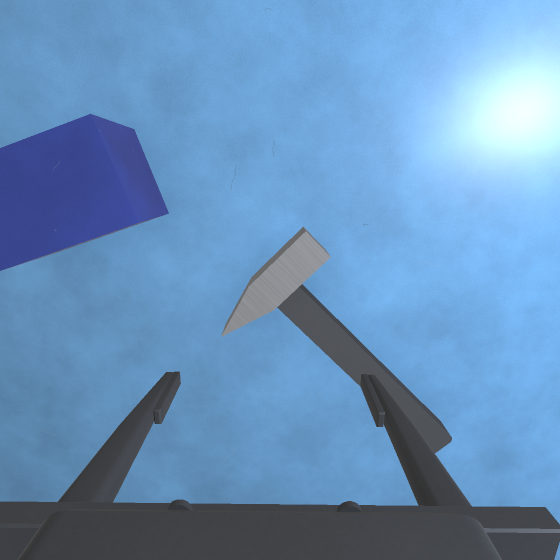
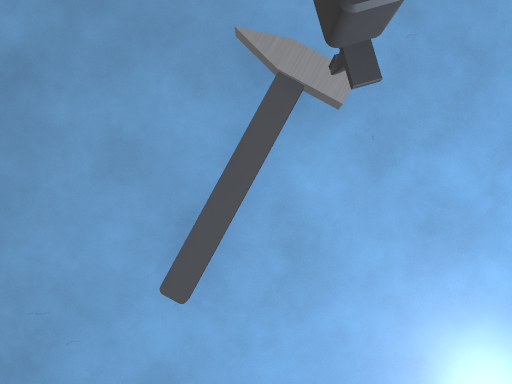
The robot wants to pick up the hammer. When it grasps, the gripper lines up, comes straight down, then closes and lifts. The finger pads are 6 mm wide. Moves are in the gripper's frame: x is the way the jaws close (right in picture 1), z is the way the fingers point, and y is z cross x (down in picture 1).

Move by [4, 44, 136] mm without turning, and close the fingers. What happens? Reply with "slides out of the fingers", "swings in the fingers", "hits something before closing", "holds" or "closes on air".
hits something before closing

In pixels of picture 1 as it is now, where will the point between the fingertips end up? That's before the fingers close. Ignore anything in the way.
[278, 335]
